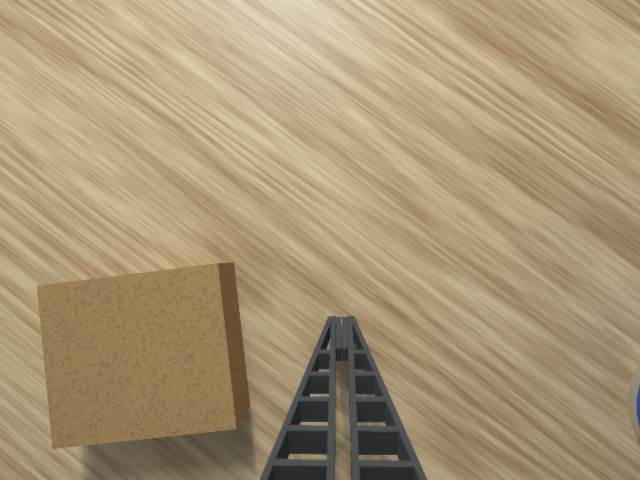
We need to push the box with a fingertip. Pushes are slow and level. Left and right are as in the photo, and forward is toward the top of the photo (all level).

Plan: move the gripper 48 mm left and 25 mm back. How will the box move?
It slides, and turns clockwise by about 25° (seen from above).

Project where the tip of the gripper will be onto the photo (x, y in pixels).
[210, 388]
